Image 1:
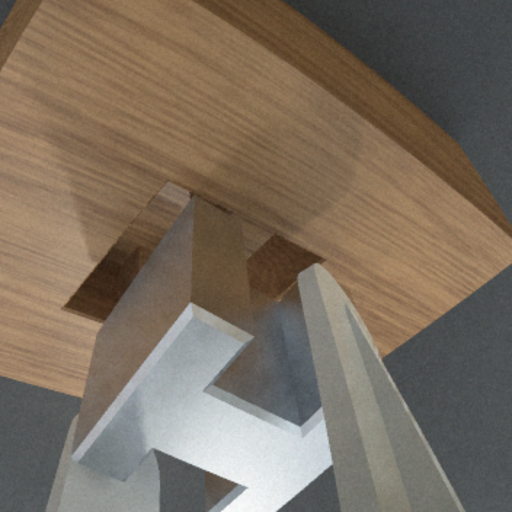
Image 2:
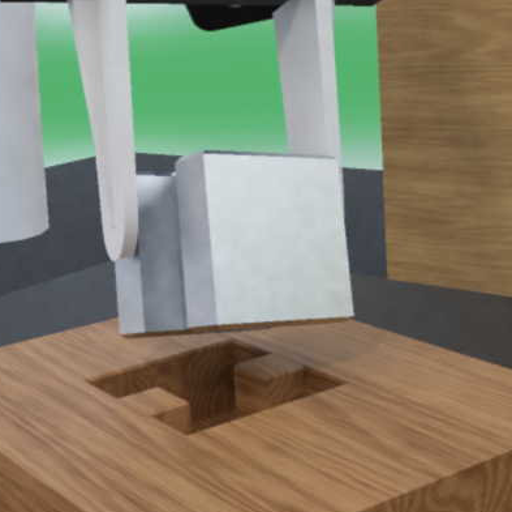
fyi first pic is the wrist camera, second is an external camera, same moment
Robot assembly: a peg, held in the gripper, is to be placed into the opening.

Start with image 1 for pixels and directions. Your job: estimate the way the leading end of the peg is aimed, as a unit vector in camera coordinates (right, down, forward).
[-0.03, -0.55, 0.83]
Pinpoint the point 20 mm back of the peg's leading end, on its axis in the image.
[223, 366]
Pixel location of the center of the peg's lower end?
[221, 309]
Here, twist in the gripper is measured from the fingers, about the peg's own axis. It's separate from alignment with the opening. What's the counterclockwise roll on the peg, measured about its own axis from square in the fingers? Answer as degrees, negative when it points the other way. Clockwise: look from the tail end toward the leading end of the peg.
+18
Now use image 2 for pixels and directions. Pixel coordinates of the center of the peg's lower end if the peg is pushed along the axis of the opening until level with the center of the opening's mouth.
[237, 376]
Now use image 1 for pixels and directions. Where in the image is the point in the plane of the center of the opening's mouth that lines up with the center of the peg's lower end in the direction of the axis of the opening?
[214, 270]
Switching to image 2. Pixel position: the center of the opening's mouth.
[212, 381]
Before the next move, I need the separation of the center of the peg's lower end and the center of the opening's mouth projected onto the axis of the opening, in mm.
11.8
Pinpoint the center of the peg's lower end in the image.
[235, 330]
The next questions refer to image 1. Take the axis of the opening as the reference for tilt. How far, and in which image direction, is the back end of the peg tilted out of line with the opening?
5° to the left
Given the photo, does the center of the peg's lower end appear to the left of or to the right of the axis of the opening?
Right
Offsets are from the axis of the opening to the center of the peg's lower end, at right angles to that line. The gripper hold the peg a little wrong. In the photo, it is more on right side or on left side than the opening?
Right side
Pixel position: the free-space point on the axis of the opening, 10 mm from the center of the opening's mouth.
[197, 317]
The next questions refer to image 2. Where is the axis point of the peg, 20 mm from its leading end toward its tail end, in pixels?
[228, 248]
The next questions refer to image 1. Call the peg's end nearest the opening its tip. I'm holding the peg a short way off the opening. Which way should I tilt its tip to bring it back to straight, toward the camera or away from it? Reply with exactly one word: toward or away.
toward
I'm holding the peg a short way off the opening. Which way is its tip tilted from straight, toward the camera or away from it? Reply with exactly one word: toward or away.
away
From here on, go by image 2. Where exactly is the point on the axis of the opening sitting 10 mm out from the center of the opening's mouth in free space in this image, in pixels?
[209, 342]
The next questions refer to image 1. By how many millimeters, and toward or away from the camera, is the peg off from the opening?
3.7 mm toward the camera.
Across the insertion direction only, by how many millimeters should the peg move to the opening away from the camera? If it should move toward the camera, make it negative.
+3.7 mm
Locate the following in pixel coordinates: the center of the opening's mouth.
[192, 284]
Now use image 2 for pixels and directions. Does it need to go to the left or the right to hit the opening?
left
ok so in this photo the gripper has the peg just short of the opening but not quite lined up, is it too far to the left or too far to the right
too far to the right
